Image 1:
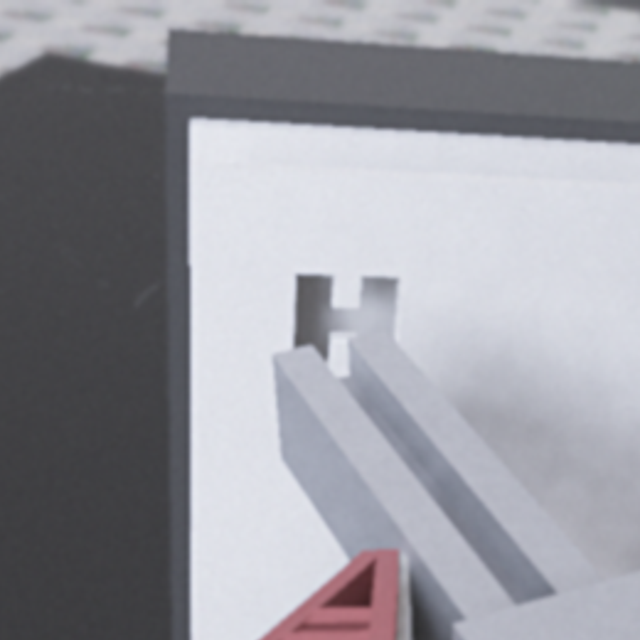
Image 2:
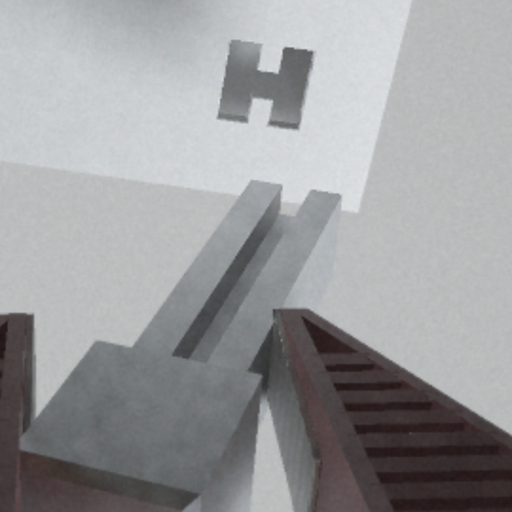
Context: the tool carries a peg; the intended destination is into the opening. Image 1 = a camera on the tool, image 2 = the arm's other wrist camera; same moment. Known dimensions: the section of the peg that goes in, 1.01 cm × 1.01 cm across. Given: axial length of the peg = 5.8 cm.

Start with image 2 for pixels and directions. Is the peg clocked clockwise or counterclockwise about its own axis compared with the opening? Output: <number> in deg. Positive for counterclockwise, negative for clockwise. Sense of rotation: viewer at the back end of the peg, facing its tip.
6.2
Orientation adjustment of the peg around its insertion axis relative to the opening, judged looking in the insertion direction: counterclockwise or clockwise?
clockwise
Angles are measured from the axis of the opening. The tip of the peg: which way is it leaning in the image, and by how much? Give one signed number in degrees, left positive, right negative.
-15.5°
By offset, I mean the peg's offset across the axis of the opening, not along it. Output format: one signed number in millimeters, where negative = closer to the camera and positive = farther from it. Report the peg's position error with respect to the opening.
6.5
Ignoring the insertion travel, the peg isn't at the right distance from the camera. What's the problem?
It's too far from the camera.
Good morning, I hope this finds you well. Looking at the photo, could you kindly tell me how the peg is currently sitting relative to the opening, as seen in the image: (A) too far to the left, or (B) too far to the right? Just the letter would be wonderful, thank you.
B
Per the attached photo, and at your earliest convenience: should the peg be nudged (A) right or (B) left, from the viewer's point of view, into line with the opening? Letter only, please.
B
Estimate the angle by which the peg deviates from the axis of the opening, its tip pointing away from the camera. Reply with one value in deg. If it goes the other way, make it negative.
4.1
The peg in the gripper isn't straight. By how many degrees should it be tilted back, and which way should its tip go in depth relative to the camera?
4.1°, tip toward the camera
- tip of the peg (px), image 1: (332, 394)
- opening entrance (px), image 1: (346, 324)
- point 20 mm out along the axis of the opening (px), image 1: (365, 419)
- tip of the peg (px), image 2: (292, 228)
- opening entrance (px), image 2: (265, 85)
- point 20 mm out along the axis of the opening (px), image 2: (267, 151)
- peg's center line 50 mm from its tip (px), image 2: (137, 491)
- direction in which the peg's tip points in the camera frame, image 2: [0.35, -0.49, 0.80]
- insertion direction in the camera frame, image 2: [0.08, -0.55, 0.83]
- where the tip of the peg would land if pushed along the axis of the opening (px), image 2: (285, 132)
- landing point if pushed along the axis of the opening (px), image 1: (311, 269)
